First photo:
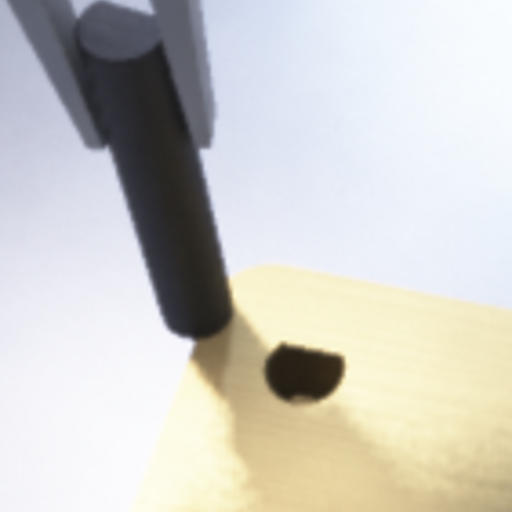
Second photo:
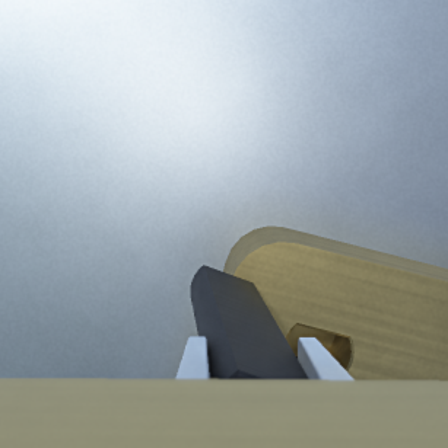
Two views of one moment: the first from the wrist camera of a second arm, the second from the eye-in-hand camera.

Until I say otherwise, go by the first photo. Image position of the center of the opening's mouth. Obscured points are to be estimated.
[305, 368]
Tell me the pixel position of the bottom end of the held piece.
[198, 310]
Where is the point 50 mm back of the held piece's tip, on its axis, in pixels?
[152, 138]
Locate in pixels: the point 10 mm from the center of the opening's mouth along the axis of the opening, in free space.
[297, 340]
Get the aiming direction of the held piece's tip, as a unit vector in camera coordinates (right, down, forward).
[-0.05, 0.53, 0.85]
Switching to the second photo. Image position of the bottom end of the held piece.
[222, 290]
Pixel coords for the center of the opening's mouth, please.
[318, 350]
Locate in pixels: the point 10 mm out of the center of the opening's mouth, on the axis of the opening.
[326, 364]
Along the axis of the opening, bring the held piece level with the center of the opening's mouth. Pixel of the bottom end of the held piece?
[222, 290]
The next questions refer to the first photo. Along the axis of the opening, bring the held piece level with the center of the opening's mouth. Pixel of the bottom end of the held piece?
[198, 311]
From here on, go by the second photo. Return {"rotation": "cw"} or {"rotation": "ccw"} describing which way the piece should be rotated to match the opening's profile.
{"rotation": "ccw"}
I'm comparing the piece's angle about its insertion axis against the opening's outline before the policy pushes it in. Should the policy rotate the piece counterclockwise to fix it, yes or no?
Yes.
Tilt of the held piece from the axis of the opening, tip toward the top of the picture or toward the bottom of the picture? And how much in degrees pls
0 degrees
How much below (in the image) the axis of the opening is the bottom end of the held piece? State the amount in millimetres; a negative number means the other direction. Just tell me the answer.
-11.7
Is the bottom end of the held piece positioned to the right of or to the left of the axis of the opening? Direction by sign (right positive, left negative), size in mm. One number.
-18.9
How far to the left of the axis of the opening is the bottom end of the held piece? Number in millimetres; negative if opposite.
18.9
